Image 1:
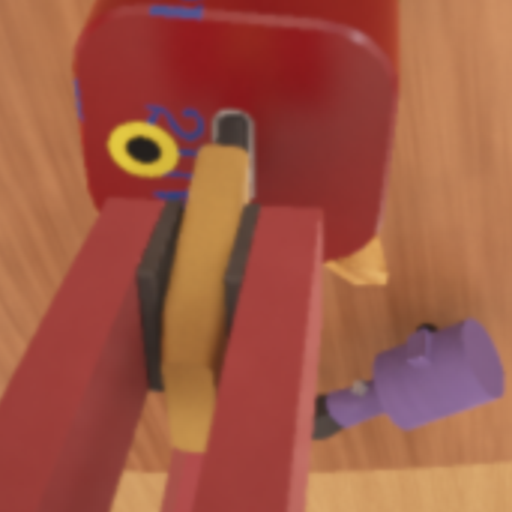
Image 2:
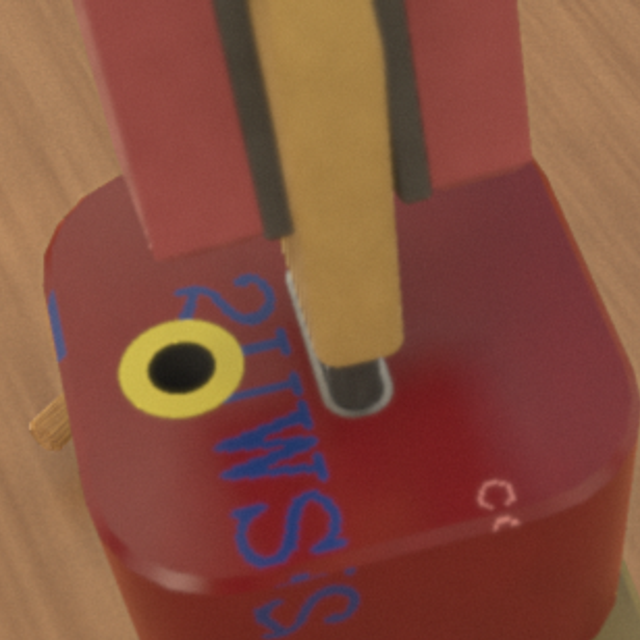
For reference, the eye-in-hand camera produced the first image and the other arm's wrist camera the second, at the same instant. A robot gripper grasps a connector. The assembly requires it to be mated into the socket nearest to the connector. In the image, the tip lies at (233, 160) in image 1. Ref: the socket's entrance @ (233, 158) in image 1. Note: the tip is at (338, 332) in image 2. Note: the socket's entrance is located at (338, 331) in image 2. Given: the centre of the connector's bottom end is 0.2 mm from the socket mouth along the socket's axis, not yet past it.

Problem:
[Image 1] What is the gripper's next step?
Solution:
It's lined up and straight, so guide it straight in.
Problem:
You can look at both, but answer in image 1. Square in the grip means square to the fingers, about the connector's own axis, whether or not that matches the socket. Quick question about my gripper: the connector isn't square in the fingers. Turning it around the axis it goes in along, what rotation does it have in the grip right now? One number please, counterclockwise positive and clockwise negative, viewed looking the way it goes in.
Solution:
-3°
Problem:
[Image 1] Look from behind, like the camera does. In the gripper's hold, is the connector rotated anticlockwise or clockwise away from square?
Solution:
It's rotated clockwise by 3 degrees.
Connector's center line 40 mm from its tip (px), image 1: (195, 381)
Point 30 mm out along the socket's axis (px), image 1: (205, 315)
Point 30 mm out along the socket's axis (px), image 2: (303, 58)
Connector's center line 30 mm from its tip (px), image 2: (304, 58)
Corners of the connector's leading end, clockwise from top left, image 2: (293, 266), (338, 256), (386, 401), (339, 413)
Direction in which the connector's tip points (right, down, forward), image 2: [-0.01, 0.55, 0.83]
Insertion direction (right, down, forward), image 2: [-0.01, 0.55, 0.83]
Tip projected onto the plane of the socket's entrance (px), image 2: (338, 333)
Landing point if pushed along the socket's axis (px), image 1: (233, 159)
